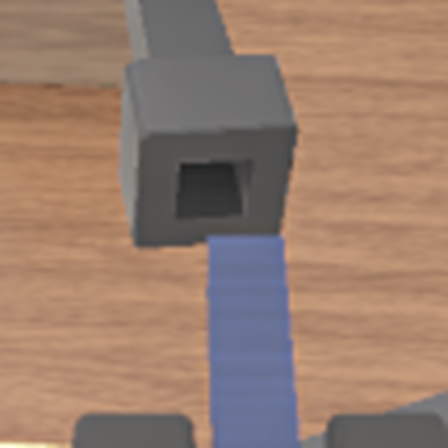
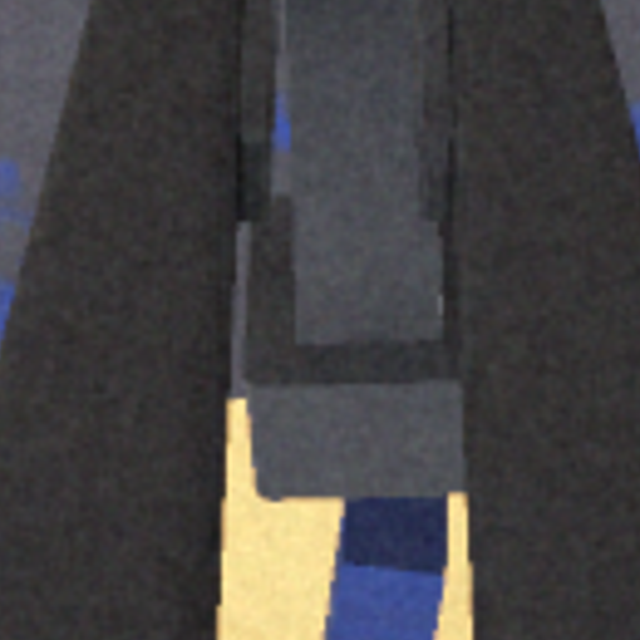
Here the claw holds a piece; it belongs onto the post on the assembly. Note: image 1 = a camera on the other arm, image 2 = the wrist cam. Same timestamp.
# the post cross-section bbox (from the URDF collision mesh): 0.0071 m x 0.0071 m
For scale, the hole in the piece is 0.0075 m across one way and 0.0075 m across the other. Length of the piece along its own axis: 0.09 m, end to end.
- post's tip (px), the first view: (244, 264)
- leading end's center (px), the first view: (213, 190)
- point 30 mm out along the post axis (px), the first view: (233, 74)
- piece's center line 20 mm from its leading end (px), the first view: (181, 62)
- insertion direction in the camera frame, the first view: [0.00, 0.78, -0.62]
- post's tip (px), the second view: (395, 525)
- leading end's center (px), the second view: (376, 399)
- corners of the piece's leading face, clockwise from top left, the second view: (260, 308), (489, 301), (501, 497), (253, 504)
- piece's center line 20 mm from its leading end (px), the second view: (363, 180)
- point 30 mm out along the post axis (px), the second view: (450, 194)
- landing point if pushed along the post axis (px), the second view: (357, 517)
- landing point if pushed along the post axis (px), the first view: (216, 267)

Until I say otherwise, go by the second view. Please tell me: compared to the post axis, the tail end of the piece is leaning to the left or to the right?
left

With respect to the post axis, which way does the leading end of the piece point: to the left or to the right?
right

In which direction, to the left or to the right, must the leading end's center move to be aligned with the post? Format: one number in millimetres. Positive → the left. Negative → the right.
-2.6

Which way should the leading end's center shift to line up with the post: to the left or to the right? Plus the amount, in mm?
2.6 mm right

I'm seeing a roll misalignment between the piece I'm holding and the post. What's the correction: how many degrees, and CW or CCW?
3° CW

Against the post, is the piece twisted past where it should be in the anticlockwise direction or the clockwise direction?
anticlockwise

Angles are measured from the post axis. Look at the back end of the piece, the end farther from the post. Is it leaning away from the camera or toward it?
Toward it

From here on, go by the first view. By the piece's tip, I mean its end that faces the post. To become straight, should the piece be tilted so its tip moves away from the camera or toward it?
It should be tilted so its tip moves toward the camera.

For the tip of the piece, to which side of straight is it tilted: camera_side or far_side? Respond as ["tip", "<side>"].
["tip", "far_side"]

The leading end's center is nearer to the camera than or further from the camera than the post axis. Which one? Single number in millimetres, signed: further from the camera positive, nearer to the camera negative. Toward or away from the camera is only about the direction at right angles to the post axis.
0.1
